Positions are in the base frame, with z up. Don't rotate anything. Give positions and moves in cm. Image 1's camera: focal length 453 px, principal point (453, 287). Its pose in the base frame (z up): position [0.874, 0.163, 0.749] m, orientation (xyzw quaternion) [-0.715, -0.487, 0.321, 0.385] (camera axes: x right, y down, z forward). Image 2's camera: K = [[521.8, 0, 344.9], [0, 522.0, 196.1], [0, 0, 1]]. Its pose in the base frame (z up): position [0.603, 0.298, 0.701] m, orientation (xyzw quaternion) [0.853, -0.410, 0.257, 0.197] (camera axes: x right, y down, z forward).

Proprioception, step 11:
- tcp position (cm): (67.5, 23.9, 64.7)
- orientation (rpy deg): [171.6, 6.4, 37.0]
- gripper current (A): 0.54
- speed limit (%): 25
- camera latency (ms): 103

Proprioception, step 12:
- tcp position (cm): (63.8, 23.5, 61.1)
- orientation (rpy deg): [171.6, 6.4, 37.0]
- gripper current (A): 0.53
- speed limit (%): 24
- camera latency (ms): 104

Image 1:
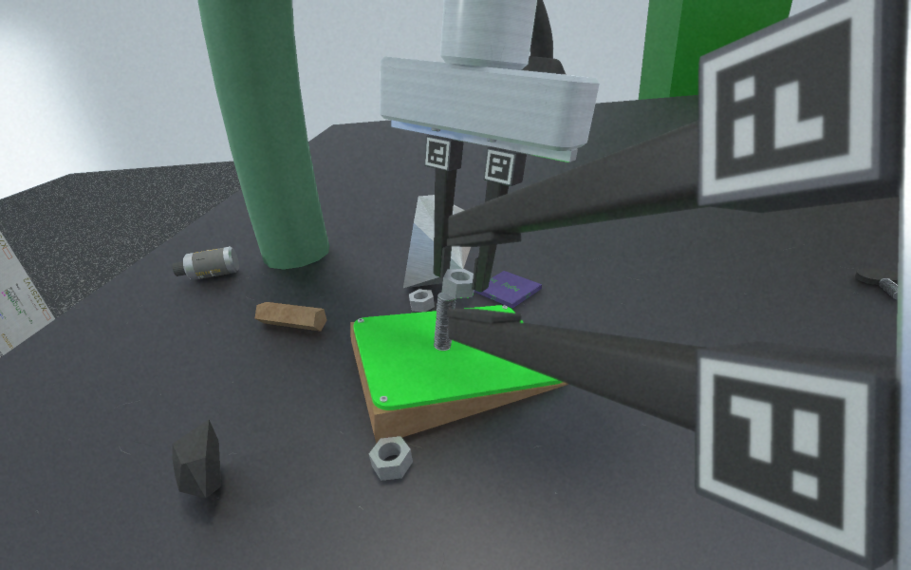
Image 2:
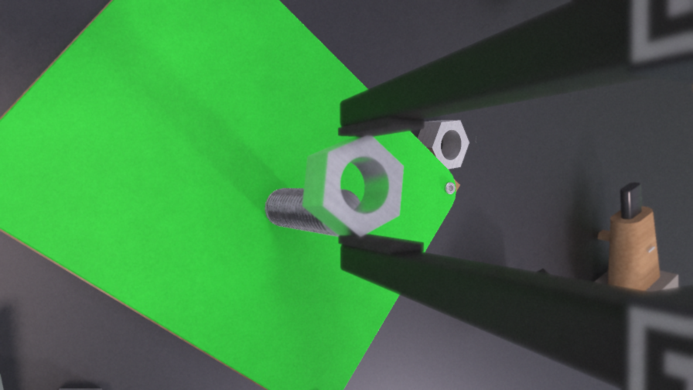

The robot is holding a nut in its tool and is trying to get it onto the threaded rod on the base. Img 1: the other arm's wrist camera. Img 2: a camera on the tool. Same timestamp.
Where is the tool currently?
(63.8, 23.5, 61.1)
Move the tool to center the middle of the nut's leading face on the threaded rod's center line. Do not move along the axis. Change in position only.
(-0.3, -0.6, 0.1)
